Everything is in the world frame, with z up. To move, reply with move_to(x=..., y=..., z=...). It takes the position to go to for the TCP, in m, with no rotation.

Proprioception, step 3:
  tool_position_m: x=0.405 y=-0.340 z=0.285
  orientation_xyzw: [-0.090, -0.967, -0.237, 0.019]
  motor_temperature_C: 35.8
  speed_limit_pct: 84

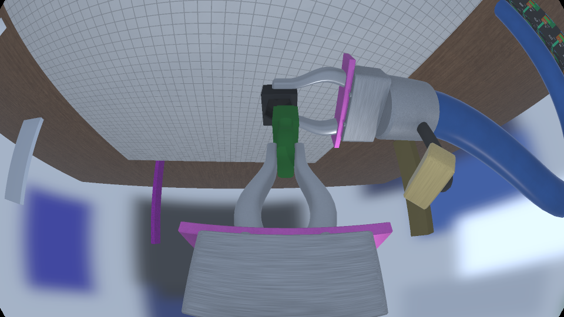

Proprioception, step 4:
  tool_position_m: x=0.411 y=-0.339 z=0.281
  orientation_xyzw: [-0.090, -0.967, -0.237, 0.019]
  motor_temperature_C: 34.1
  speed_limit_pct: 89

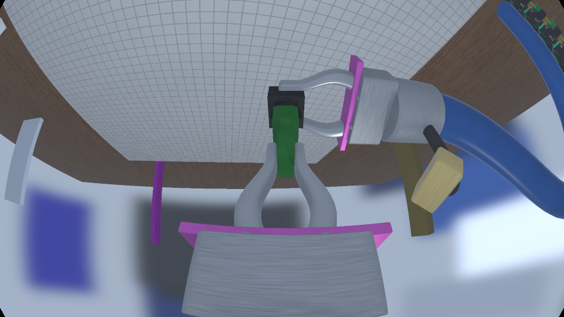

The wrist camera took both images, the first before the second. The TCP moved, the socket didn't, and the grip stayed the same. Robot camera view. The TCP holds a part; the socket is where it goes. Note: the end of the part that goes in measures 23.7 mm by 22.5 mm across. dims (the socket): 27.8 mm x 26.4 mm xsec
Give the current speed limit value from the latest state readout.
89%
